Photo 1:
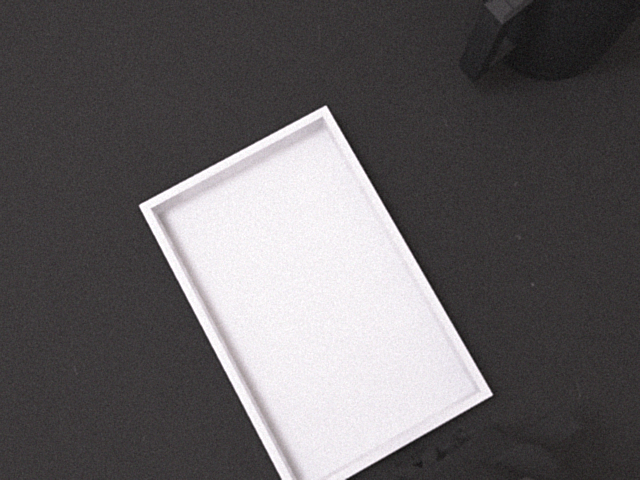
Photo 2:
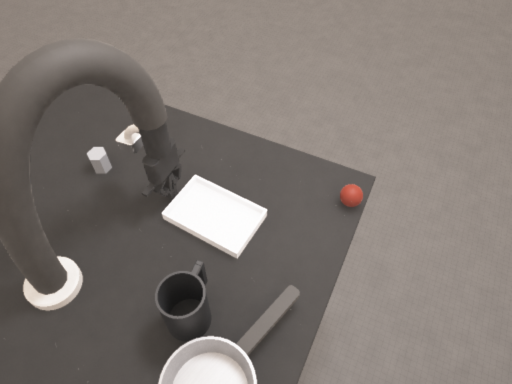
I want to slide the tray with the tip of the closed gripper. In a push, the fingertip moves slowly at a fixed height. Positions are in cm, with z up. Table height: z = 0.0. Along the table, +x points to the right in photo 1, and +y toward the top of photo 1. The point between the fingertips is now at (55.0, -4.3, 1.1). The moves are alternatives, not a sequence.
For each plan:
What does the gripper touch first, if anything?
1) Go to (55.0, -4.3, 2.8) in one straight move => Nothing
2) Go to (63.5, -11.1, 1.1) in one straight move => Nothing
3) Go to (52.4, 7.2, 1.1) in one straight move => The tray
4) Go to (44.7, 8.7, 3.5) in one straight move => The tray
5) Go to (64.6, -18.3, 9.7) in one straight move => Nothing
